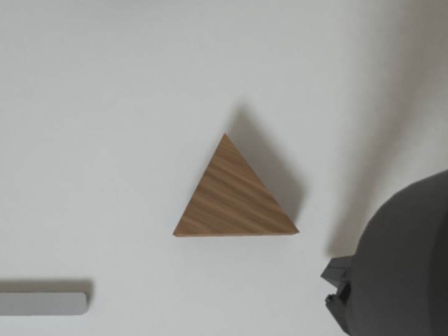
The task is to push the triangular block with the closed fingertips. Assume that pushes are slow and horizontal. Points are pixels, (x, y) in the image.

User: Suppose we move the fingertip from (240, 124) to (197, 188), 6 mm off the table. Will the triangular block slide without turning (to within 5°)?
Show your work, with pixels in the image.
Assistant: In the image, it goes mostly down.
The center of mass is at (231, 202).
The push's line passes left of the center of mass.
Pushing down, left of the center of mass, turns it counterclockwise.
Answer: No
